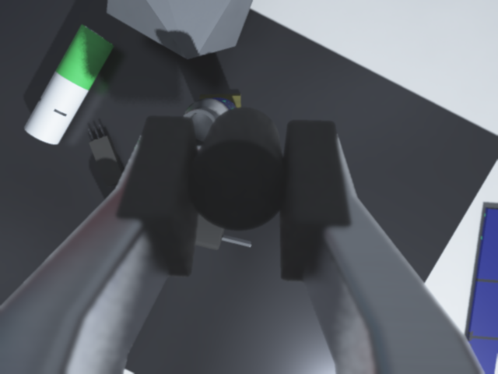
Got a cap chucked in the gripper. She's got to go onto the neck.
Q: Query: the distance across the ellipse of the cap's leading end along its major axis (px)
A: 72 px
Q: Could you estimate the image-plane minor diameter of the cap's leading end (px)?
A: 69 px
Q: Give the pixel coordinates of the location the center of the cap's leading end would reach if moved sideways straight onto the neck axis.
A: [179, 140]
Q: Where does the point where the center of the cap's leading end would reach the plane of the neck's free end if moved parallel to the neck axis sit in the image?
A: [246, 131]
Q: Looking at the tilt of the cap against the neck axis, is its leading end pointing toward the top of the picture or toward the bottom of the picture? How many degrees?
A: Up, 10°
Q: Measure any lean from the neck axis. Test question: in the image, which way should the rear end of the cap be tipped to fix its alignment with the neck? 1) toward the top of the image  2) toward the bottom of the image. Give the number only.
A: 1
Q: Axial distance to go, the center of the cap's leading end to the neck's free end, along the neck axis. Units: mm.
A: Hard to tell when looking along the axis: roughly 30 to 44 mm. A side view would settle it.
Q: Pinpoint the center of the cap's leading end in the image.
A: [243, 143]
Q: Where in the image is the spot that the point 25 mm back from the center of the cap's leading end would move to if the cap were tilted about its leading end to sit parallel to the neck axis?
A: [239, 159]
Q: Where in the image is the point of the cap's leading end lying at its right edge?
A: [279, 143]
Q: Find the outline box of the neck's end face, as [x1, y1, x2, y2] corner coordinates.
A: [178, 109, 218, 149]
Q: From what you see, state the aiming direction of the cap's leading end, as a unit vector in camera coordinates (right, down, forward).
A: [0.04, -0.42, 0.91]
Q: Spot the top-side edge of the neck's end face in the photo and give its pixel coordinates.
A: [197, 109]
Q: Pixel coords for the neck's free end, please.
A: [198, 129]
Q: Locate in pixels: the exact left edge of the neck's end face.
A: [178, 129]
